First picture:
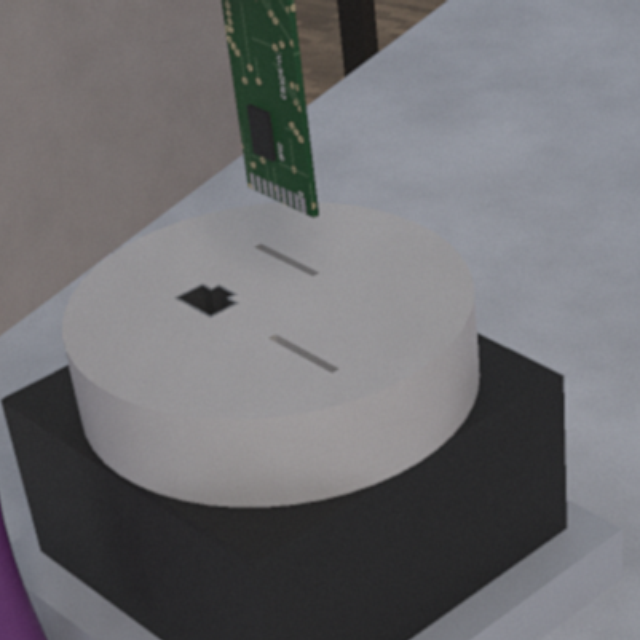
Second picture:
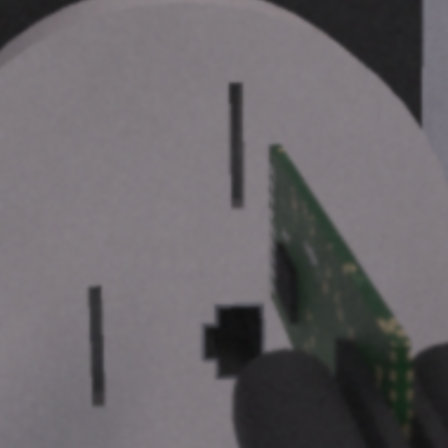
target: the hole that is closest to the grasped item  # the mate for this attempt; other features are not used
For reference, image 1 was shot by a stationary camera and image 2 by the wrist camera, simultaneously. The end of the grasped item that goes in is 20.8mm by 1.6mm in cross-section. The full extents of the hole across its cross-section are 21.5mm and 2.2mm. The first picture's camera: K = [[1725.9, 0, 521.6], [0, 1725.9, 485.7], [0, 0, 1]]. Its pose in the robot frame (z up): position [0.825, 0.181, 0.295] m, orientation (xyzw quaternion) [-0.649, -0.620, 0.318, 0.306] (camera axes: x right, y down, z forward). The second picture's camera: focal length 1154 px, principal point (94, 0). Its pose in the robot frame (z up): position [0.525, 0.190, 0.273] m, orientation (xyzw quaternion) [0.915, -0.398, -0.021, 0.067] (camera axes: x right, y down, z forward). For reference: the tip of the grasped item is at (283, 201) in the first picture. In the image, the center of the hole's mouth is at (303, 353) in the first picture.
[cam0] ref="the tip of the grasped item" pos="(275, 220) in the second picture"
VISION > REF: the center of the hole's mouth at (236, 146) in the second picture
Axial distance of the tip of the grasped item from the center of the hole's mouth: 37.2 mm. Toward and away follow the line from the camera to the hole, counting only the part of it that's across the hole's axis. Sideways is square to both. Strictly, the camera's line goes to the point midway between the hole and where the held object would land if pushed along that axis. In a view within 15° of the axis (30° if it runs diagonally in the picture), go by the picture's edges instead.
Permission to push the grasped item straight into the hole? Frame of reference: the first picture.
Yes. It's lined up and straight, so push it straight in.
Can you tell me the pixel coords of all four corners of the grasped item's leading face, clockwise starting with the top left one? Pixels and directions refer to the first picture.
(248, 187), (253, 185), (319, 216), (313, 219)
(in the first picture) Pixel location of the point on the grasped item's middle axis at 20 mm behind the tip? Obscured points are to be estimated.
(271, 112)
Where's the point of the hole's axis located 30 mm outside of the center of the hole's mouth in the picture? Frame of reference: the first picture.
(287, 232)
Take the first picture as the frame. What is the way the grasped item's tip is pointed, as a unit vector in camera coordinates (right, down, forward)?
[0.03, 0.79, 0.61]
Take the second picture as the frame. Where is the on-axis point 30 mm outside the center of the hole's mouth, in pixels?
(266, 203)
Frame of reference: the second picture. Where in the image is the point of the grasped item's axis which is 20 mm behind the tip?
(304, 276)
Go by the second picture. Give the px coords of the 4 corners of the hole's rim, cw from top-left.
(228, 82), (242, 82), (244, 208), (231, 209)
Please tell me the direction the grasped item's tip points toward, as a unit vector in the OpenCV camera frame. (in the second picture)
[-0.01, -0.14, 0.99]
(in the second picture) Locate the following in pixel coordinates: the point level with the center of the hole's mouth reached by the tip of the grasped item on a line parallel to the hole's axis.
(236, 146)
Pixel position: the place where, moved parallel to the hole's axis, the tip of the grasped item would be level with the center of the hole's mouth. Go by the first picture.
(303, 353)
